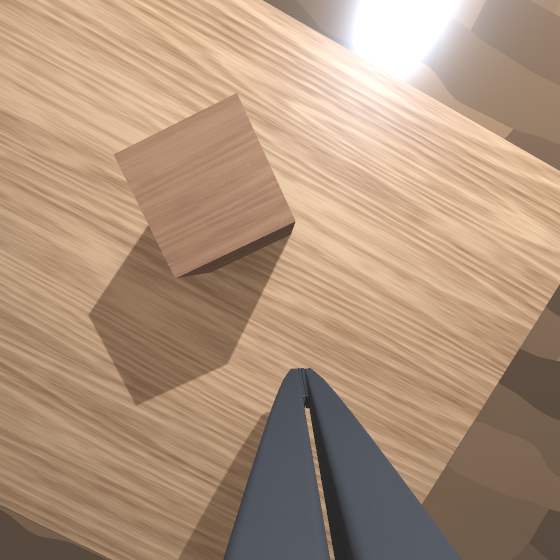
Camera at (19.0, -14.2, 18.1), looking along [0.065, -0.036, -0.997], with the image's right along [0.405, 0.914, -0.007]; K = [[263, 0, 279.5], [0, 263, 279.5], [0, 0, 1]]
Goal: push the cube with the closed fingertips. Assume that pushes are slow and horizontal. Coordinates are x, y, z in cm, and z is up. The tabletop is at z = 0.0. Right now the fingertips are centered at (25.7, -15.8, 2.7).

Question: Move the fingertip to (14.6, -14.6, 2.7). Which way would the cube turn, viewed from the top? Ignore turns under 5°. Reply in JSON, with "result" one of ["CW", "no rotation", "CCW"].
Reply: {"result": "CCW"}

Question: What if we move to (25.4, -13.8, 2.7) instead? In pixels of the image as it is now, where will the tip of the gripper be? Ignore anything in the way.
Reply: (330, 354)

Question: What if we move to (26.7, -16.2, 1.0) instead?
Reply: (300, 378)
